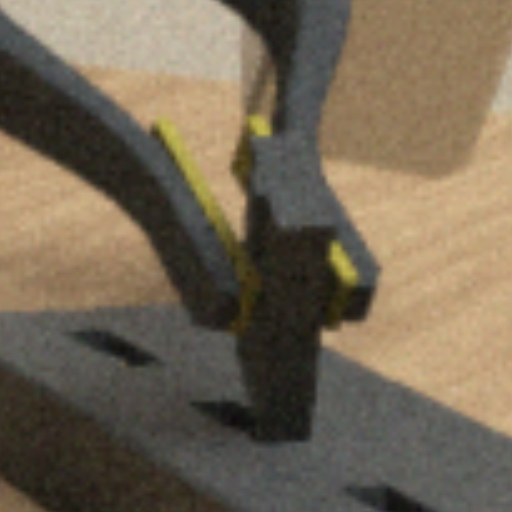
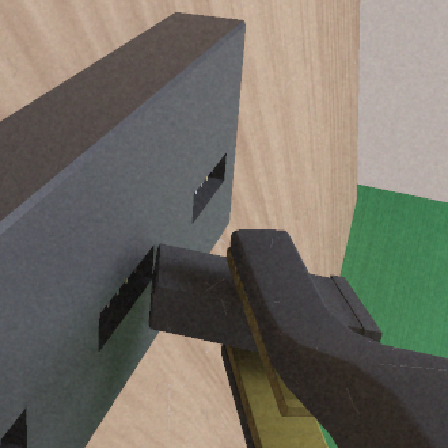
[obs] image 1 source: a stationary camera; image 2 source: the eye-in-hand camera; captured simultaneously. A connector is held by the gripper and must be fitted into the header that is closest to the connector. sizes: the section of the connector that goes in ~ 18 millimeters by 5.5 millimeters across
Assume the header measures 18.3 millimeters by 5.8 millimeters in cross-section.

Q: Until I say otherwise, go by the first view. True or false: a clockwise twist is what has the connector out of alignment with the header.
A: True
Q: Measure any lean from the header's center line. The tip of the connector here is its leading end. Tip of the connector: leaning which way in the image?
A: Left
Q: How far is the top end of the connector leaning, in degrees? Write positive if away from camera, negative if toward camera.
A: -19°
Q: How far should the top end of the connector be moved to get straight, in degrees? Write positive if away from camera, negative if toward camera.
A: +19°
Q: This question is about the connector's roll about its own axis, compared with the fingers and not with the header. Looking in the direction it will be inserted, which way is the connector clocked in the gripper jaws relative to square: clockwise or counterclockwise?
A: Clockwise
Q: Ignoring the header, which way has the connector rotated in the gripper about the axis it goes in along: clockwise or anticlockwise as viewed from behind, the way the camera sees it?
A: clockwise
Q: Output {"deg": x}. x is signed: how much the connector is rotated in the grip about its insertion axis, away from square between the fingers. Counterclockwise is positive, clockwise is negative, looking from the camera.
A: {"deg": -15}
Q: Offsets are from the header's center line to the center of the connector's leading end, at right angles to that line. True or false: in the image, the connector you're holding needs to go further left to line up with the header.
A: True
